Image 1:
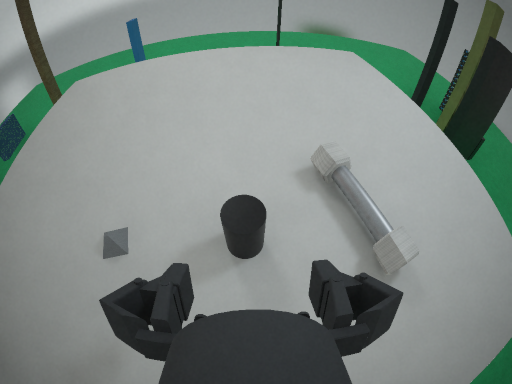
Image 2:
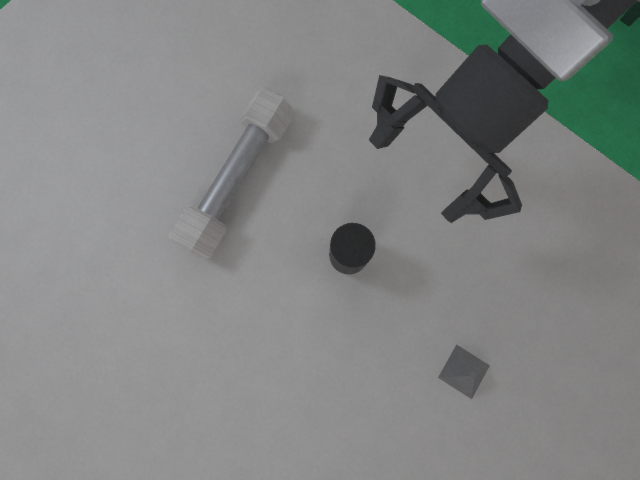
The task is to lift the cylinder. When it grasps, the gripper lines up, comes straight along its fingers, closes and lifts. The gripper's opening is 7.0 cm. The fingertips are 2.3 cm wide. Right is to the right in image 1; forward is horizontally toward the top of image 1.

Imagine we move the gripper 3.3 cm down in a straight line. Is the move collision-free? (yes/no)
yes
